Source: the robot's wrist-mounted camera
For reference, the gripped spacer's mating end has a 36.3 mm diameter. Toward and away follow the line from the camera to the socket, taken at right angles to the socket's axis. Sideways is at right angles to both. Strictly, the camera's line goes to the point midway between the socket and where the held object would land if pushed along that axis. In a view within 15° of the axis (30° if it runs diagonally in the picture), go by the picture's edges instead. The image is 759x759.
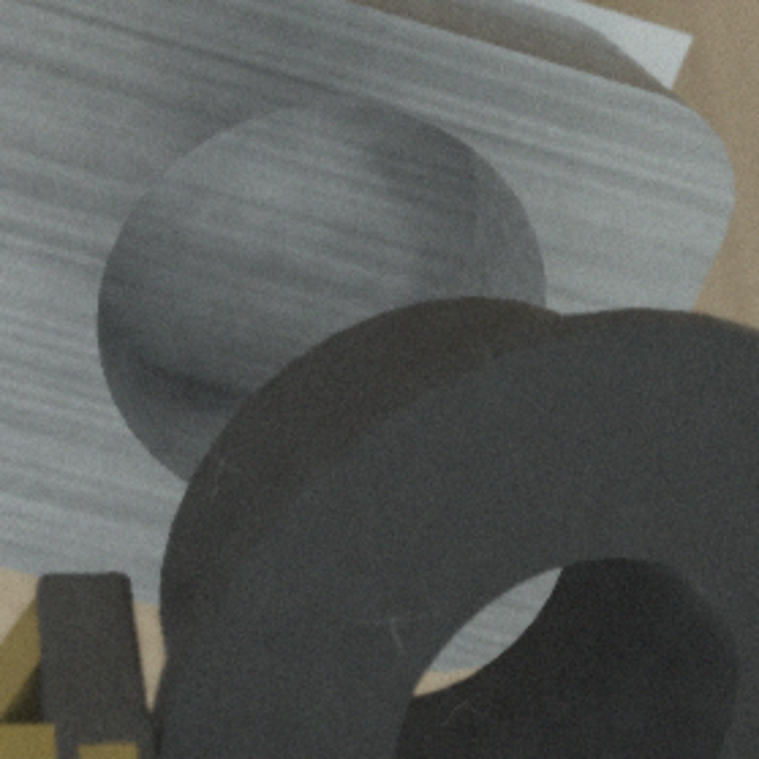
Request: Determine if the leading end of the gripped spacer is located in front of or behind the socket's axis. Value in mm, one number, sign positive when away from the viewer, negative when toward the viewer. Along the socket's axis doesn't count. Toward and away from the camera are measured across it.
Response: -1.2
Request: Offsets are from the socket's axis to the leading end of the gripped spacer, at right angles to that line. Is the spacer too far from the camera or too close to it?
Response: Too close to the camera, by 1.2 mm.
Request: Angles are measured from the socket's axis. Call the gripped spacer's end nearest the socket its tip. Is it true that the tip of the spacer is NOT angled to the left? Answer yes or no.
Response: no
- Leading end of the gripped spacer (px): (423, 554)
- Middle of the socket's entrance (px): (322, 317)
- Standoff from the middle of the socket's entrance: 36.1 mm
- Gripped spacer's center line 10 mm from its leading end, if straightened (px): (466, 653)
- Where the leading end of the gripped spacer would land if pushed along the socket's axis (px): (315, 305)
